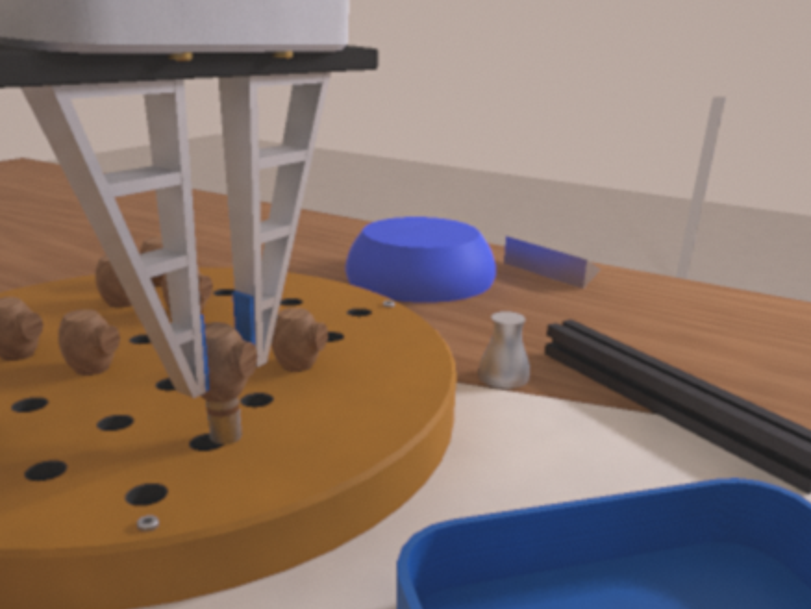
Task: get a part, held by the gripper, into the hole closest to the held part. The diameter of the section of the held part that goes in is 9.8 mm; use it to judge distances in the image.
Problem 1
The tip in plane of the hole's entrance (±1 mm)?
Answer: yes
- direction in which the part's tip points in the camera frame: [-0.04, 0.85, 0.52]
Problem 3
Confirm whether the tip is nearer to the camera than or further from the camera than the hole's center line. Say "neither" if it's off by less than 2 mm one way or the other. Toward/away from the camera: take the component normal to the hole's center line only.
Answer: neither
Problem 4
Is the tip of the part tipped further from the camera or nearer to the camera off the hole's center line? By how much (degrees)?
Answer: further, 1°
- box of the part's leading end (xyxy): [211, 429, 241, 444]
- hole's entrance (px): [207, 442]
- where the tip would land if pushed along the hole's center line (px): [226, 438]
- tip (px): [226, 436]
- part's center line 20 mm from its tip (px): [219, 380]
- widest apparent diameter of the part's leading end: 30 px
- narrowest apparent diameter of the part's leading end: 15 px
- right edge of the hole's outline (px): [225, 439]
